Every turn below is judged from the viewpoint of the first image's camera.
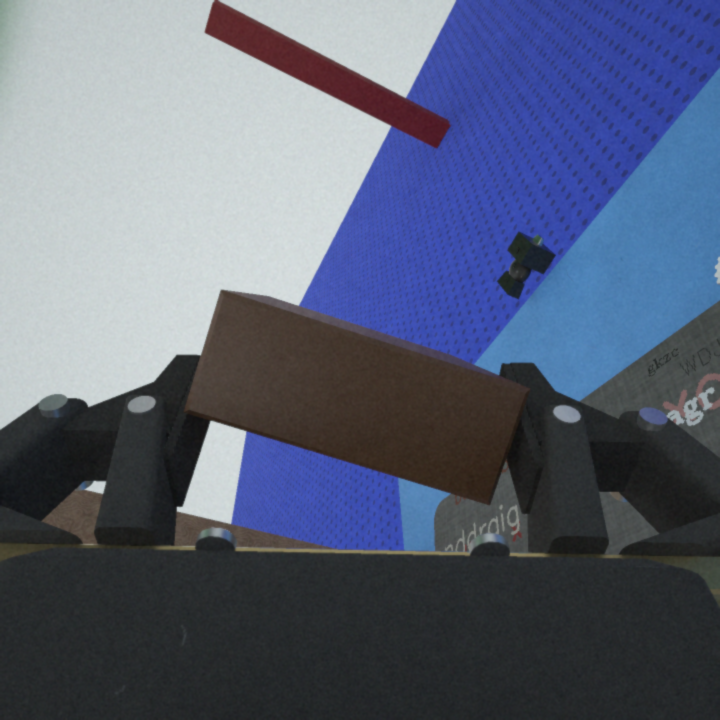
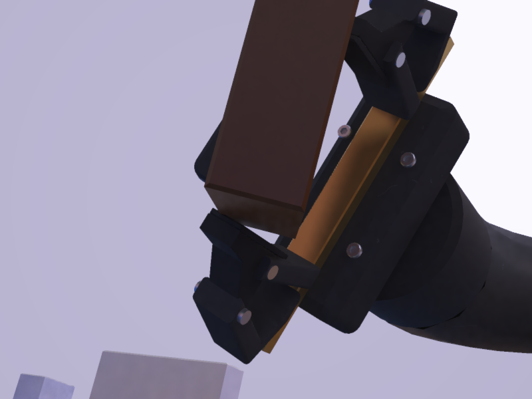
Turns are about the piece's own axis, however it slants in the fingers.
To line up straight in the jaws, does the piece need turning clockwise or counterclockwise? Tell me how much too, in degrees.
counterclockwise, 16°
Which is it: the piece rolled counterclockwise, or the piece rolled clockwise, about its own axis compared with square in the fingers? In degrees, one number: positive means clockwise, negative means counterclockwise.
16
